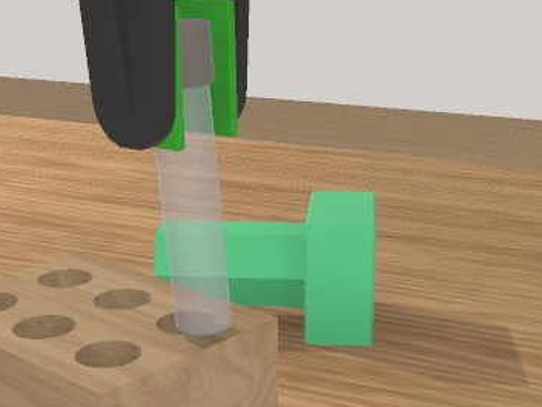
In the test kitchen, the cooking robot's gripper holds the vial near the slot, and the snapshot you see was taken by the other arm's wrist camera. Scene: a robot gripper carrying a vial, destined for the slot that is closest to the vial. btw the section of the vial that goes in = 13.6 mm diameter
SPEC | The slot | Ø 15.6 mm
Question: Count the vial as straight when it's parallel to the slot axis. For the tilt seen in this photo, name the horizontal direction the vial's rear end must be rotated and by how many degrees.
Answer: Right, 4°

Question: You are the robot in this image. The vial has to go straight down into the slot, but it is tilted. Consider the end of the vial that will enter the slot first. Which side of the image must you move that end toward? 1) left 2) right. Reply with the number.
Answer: 1

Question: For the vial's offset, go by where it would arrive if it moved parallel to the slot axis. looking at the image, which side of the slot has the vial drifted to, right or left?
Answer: right

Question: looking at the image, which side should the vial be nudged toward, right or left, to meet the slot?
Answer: left

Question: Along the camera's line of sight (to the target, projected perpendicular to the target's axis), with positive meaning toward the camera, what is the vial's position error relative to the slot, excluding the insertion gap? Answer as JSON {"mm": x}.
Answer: {"mm": 6.6}

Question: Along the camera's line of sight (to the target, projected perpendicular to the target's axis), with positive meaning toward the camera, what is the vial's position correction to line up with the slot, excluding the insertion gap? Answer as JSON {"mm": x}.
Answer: {"mm": -6.6}

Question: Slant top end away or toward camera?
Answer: away
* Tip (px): (204, 325)
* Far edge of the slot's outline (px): (186, 310)
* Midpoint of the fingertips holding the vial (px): (173, 138)
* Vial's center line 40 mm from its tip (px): (187, 169)
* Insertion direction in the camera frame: [-0.01, 0.93, 0.37]
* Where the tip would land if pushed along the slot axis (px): (204, 331)
